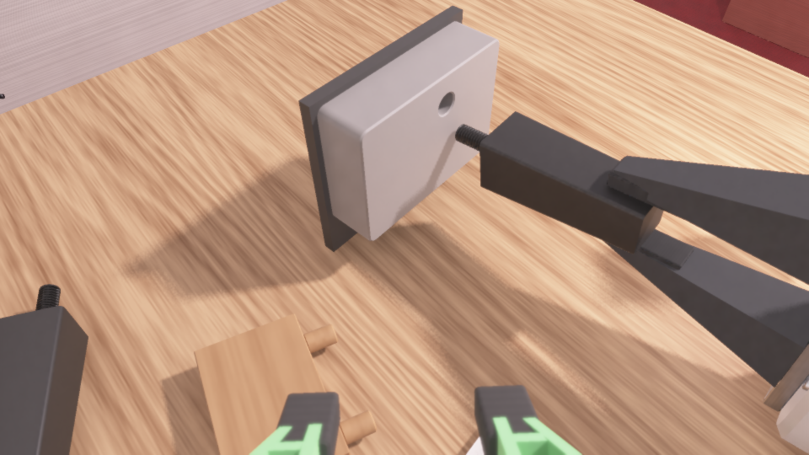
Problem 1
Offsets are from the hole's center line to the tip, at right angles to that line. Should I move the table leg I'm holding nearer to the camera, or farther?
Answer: I should move it nearer.
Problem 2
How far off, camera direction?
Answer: 18 mm too far from the camera.
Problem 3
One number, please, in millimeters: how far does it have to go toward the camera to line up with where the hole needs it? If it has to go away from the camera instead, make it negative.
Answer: +18 mm
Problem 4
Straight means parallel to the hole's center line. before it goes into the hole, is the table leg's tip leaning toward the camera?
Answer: no
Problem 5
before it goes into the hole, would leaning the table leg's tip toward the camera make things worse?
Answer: no
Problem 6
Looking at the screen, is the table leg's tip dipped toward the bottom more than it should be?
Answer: Yes
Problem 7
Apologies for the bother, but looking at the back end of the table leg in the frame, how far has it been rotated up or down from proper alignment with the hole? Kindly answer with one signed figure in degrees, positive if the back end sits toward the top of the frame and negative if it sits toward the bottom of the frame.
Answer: +3°
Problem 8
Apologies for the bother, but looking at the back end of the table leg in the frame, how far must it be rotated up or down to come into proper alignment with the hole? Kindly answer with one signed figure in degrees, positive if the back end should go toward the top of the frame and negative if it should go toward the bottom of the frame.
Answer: -3°
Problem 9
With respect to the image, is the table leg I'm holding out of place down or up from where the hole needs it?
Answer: down
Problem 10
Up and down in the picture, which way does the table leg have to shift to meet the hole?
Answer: Up
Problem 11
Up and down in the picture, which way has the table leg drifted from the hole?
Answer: Down
